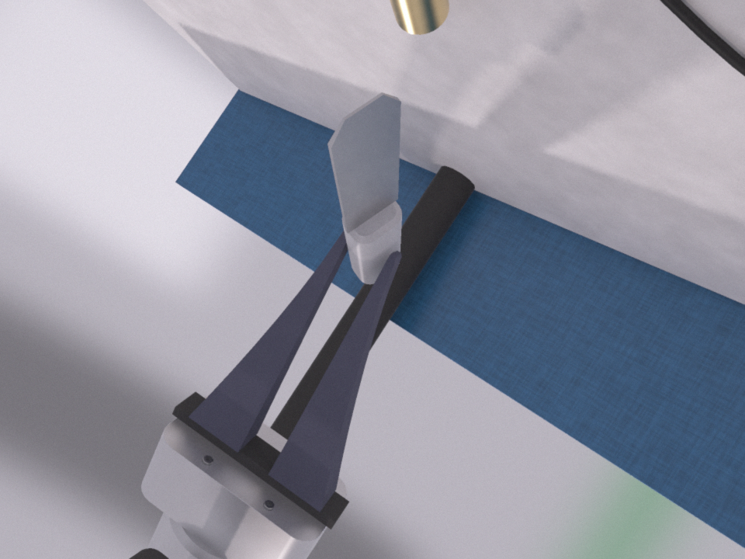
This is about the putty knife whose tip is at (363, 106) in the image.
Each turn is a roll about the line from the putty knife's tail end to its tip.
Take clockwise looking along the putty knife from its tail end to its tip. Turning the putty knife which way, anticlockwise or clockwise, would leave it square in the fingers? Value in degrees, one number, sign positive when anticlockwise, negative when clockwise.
-20

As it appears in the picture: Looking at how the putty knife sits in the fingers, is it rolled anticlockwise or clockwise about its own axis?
clockwise

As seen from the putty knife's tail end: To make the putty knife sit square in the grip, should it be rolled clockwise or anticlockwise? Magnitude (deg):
20° clockwise

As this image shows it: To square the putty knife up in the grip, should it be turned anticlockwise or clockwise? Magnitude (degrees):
20° anticlockwise
